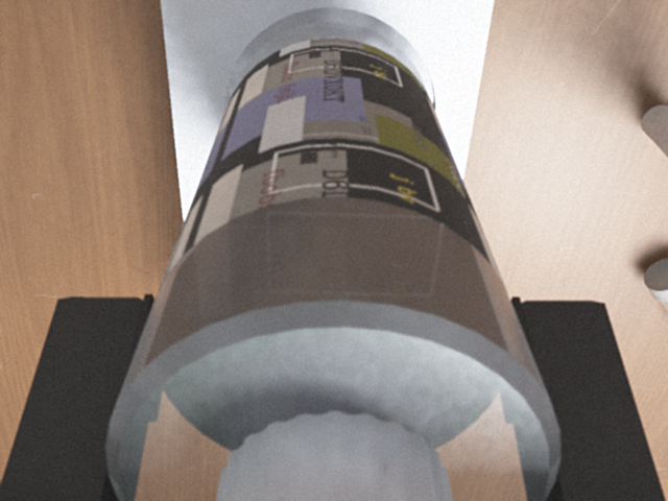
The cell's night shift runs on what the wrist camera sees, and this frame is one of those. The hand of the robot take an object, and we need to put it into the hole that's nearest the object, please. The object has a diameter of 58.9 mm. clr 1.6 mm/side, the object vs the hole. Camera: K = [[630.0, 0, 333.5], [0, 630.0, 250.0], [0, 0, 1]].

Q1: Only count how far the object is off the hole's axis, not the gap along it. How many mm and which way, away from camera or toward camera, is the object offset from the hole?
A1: 1.5 mm away from the camera.
